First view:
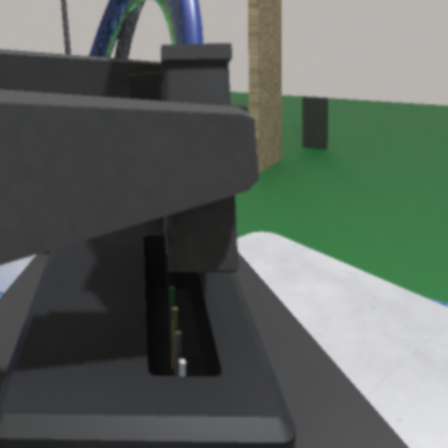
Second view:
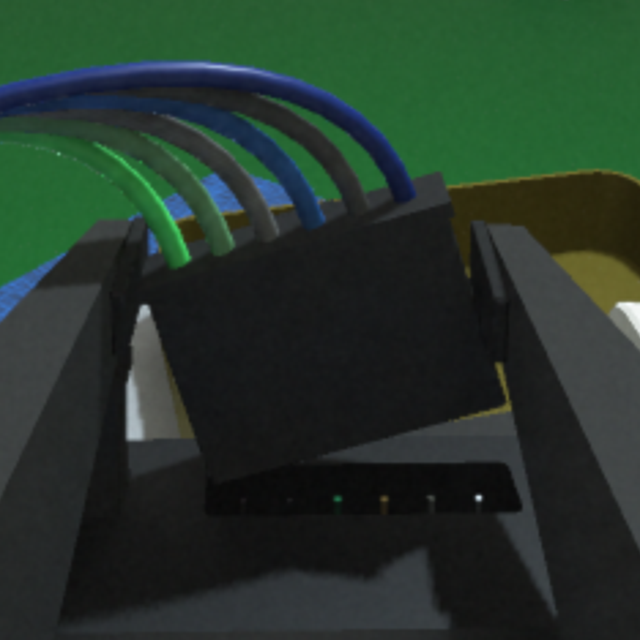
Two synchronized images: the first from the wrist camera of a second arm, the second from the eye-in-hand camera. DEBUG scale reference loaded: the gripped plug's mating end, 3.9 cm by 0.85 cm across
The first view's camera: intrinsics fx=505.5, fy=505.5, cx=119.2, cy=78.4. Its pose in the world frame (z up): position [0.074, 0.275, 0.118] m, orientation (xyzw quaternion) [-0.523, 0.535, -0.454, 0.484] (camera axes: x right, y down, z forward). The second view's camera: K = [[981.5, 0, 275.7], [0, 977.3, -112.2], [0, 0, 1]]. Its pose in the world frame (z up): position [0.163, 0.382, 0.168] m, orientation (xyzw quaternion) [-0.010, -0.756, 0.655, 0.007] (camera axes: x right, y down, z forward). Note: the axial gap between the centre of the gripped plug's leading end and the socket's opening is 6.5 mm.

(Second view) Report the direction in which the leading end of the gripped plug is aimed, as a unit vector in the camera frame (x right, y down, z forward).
[0.30, 0.95, 0.11]
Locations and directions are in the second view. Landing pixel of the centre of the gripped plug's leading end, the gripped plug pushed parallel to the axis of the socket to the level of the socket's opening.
(356, 471)
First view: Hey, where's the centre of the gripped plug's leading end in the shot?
(193, 248)
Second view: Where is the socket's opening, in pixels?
(361, 488)
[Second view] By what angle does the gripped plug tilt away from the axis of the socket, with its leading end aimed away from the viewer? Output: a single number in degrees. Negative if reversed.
2
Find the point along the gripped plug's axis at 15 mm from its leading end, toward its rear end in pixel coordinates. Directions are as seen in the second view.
(322, 321)
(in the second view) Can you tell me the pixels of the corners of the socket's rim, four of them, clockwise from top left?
(207, 465), (507, 461), (525, 512), (203, 516)
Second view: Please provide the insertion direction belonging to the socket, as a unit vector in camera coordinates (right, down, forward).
[0.01, 0.99, 0.11]
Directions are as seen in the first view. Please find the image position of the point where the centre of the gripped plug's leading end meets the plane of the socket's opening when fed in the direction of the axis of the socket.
(192, 287)
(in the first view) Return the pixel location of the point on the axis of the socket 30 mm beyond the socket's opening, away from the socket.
(173, 101)
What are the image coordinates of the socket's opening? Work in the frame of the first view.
(173, 288)
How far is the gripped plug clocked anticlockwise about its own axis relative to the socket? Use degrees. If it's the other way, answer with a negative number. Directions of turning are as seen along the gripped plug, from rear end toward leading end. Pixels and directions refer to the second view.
-2
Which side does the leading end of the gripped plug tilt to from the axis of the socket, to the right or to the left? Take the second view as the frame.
Right
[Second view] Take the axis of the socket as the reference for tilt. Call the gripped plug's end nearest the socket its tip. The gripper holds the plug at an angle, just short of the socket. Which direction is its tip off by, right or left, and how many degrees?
Right, 17 degrees
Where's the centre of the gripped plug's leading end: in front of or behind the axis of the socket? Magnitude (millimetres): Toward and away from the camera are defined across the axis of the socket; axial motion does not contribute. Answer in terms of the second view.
Behind, 3.0 mm
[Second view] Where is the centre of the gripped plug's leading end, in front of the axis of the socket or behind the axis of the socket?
Behind
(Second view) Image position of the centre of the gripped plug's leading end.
(356, 424)
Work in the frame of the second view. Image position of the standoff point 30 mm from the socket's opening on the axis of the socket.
(362, 265)
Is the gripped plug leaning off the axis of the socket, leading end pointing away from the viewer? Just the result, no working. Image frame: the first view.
No
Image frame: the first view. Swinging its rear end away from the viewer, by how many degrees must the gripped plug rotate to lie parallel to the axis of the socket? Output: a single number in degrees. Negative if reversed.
-17
